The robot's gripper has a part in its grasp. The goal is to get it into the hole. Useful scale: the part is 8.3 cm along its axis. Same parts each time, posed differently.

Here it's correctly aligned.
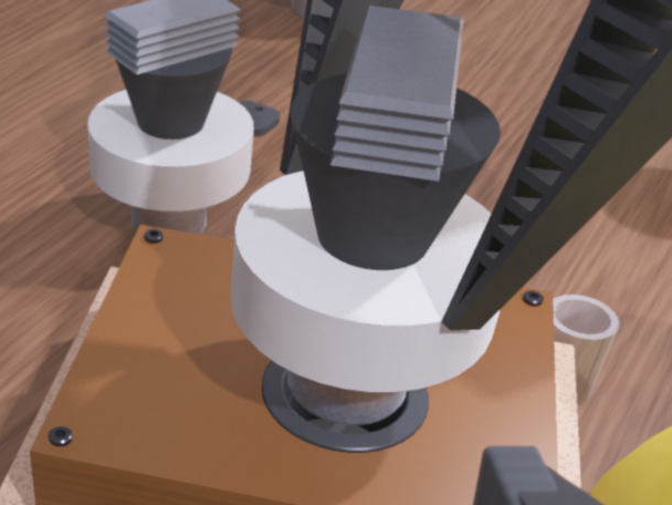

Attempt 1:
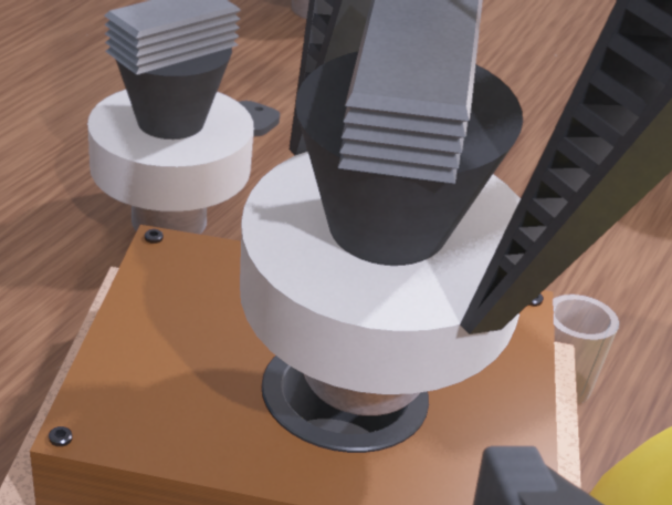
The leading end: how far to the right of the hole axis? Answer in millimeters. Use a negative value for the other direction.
3.4
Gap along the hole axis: 10.0 mm

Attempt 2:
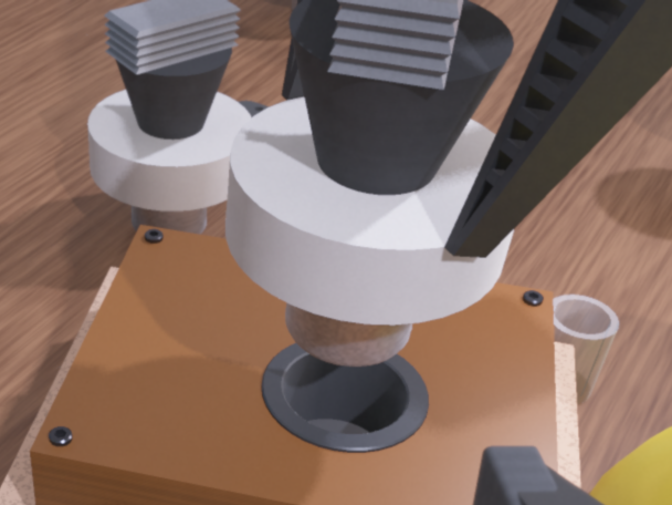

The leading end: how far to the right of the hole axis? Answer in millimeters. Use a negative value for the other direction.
-2.2
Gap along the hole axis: 19.1 mm

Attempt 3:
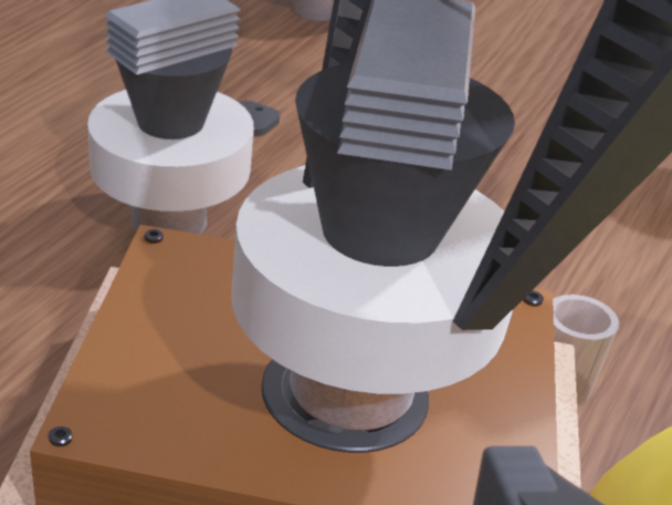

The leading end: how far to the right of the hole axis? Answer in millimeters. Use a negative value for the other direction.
1.3
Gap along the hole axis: 6.9 mm

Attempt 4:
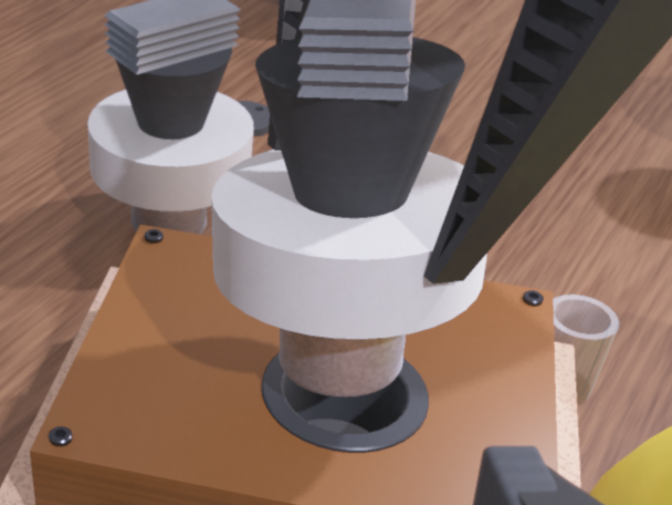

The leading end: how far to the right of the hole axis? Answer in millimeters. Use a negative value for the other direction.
-2.2
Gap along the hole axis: 9.1 mm

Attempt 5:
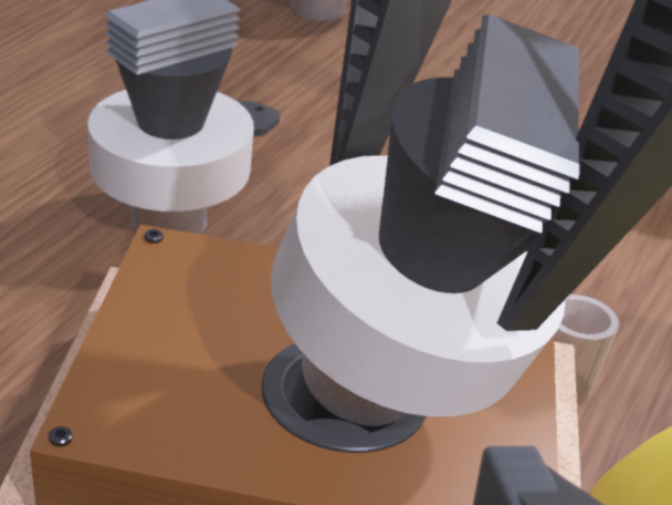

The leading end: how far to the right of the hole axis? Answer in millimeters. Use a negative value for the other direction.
2.4
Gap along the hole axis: 4.7 mm

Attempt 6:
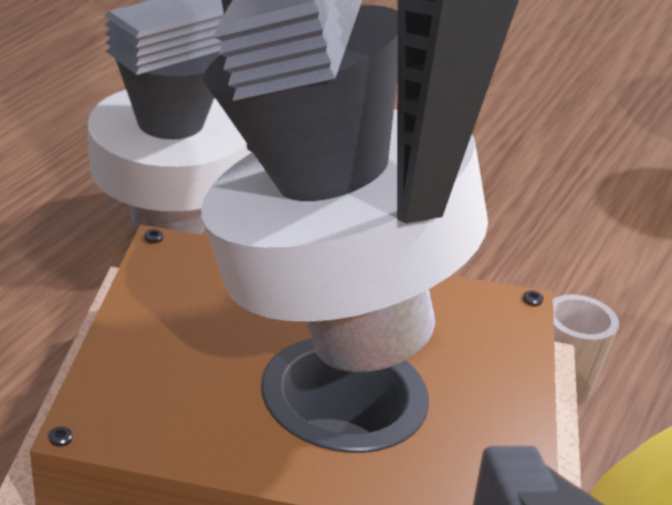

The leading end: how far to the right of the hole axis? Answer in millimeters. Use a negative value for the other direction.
4.4
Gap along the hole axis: 13.7 mm
